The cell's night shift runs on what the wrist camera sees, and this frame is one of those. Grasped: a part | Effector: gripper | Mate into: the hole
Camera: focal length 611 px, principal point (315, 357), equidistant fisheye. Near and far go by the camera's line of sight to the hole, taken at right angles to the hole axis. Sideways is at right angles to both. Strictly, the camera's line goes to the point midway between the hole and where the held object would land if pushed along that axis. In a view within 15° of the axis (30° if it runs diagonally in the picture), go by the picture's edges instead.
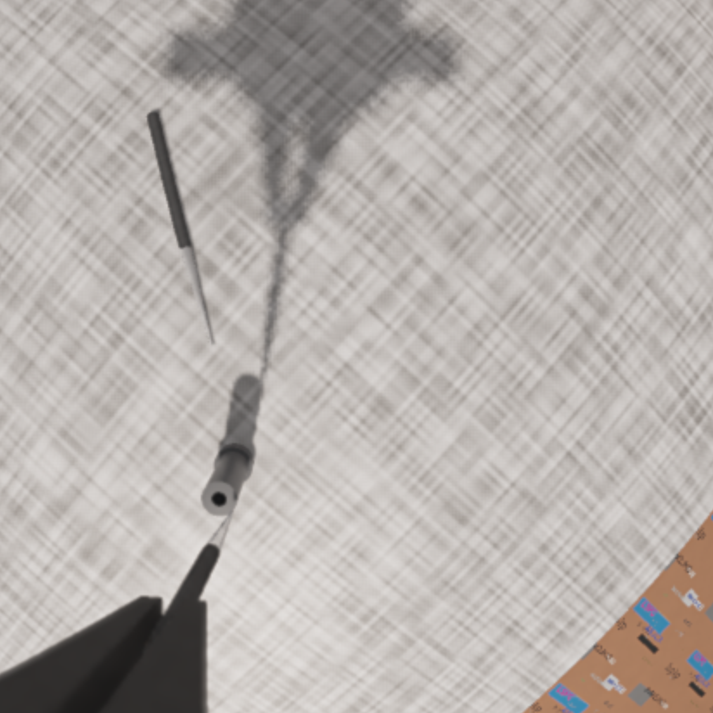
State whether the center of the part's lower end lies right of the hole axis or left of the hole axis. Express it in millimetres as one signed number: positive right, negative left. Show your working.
Tip at (232, 512), hole at (219, 499)
Gap along the axis ≈ 5.4 mm
Pushed straight in, it lands at (233, 507)
Its miss has a component of 16.6 px right
Scale that way ≈ 2.62 px/mm
Offset = 16.6 / 2.62 = 6.3 mm
Answer: 6.3

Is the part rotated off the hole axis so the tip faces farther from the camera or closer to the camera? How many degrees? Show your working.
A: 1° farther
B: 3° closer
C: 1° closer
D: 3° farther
If it were straight, the part would be seen about 20° from end-on
It's seen about 17° from end-on
Its rear end leans 20 - 17 = 3° closer to the camera, so its tip points farther from the camera
Answer: D

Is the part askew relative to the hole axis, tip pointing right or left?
right
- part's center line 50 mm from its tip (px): (209, 554)
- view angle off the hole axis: 20°
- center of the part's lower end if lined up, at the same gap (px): (217, 503)
